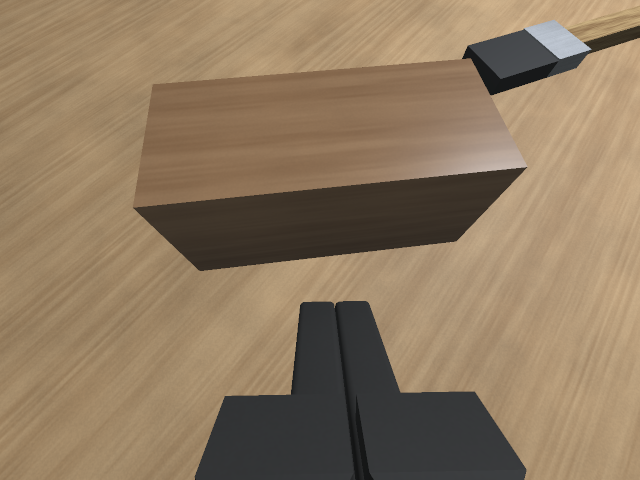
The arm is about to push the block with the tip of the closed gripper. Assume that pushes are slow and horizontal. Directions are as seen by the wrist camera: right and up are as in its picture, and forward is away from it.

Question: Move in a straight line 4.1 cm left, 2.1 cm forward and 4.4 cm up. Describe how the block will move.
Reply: It slides, and turns clockwise by about 20° (seen from above).

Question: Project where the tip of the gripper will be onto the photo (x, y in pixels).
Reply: [234, 199]
